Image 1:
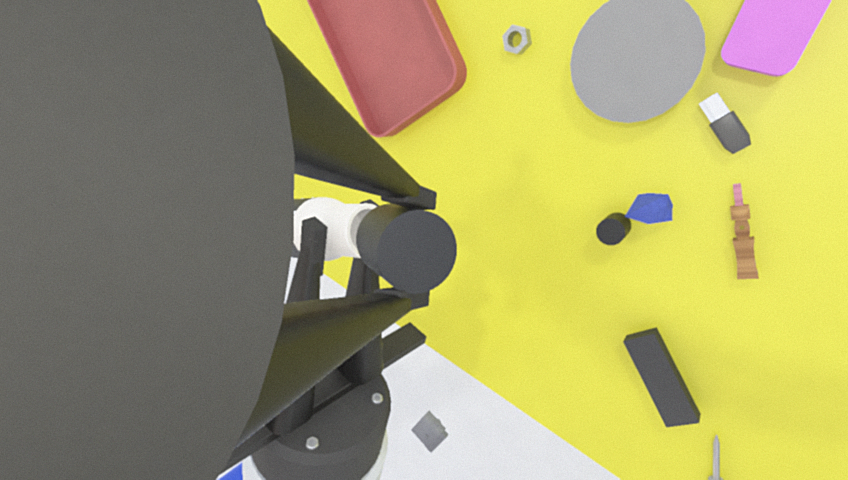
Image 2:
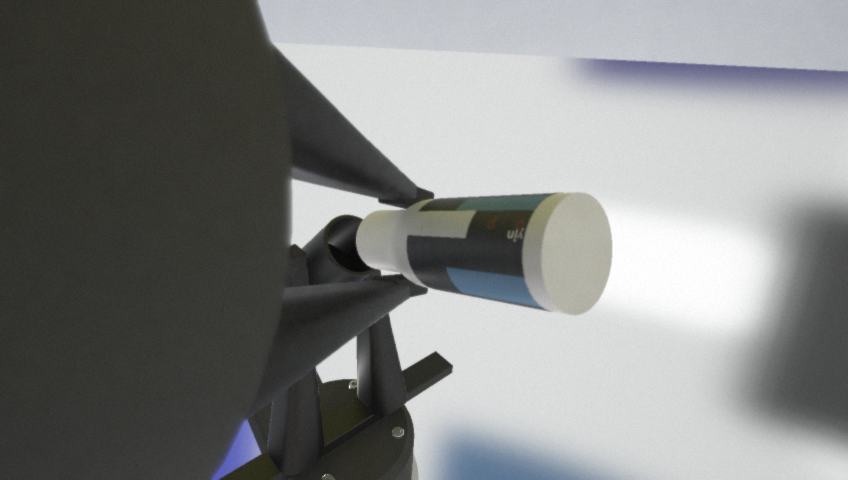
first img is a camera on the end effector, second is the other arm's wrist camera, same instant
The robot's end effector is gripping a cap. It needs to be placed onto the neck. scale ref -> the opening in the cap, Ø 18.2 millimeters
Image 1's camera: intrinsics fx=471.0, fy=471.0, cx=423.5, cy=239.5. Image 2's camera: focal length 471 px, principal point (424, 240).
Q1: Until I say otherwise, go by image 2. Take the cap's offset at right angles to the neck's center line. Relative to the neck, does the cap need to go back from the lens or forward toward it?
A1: Back from the lens, 1 mm.
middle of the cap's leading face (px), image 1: (390, 238)
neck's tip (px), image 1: (368, 231)
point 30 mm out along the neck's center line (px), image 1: (438, 233)
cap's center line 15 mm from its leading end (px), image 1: (406, 246)
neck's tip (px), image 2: (381, 239)
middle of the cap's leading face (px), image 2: (354, 244)
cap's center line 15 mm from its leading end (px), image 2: (333, 261)
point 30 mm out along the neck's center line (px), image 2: (332, 236)
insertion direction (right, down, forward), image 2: [0.62, 0.04, -0.78]
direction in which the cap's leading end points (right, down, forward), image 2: [0.58, -0.39, -0.72]
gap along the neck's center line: 13 mm
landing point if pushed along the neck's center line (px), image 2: (376, 246)
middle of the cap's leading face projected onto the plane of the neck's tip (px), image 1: (364, 237)
